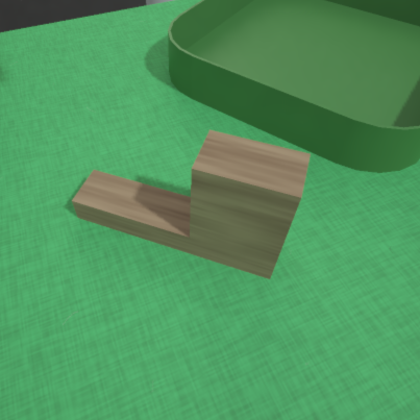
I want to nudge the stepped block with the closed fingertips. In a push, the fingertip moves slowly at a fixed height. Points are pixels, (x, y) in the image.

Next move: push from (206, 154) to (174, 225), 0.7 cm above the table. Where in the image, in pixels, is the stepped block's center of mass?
(210, 209)

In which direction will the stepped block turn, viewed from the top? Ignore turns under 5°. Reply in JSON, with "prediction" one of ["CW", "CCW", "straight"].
{"prediction": "CCW"}
